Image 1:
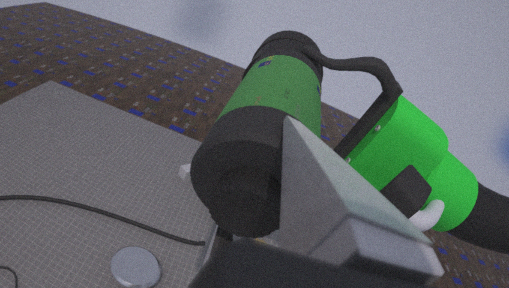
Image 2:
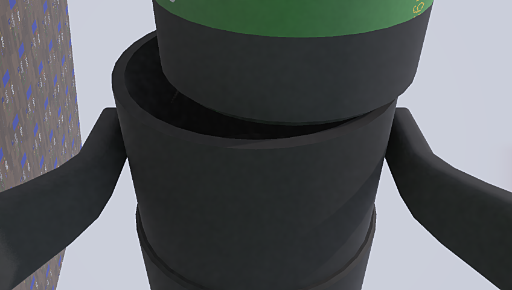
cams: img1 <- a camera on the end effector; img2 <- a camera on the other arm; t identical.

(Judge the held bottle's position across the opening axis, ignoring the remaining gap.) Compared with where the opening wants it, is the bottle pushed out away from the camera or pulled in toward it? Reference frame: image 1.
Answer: Pulled in

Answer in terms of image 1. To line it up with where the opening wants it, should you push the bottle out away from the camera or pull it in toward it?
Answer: Push out

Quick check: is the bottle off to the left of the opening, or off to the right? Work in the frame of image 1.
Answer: It's off to the right.
